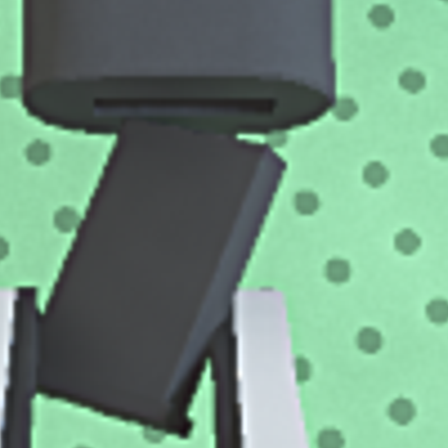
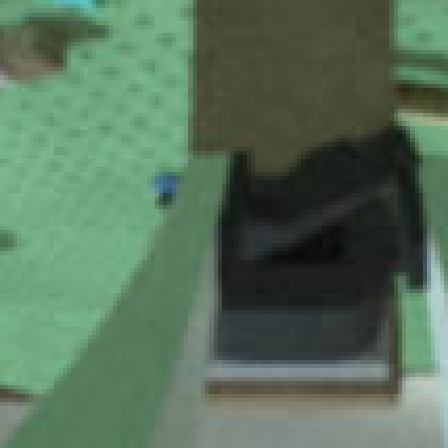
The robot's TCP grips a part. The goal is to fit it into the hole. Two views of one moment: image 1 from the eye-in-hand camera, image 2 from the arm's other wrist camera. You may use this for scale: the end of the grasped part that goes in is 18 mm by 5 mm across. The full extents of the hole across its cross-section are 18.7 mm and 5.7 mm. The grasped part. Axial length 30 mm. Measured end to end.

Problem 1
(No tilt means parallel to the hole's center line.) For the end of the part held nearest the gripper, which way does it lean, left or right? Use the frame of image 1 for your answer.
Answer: left
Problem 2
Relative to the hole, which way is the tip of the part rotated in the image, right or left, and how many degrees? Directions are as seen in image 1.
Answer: Right, 22 degrees
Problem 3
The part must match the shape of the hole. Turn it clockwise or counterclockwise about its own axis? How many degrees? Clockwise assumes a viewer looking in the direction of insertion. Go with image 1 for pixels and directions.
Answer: Clockwise, 29°
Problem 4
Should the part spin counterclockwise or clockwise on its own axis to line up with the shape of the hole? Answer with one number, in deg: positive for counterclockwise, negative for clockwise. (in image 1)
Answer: -29
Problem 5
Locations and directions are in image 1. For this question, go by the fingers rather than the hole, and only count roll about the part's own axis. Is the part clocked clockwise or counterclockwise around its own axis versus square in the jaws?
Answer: Counterclockwise
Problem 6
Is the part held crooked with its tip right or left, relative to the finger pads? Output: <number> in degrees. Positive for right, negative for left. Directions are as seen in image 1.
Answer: 22
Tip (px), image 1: [205, 139]
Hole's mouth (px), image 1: [184, 106]
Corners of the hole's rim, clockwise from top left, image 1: [92, 97], [276, 97], [272, 115], [94, 115]
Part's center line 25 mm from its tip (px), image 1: [113, 362]
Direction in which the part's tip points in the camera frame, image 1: [0.37, -0.90, 0.24]
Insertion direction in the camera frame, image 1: [0.00, -0.97, 0.26]
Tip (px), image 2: [260, 237]
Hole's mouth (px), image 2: [278, 243]
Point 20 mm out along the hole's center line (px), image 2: [272, 199]
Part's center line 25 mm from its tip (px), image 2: [331, 184]
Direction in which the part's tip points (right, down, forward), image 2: [-0.37, 0.28, 0.88]
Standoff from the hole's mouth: 4 mm
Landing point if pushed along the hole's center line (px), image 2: [262, 244]
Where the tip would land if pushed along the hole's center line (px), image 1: [205, 106]
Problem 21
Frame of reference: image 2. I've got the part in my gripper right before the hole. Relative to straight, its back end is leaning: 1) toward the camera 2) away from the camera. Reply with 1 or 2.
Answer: 1
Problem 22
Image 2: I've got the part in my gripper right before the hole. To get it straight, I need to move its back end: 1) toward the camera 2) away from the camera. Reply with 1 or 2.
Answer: 2
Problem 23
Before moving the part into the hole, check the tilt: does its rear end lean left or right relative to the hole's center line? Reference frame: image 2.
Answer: Right
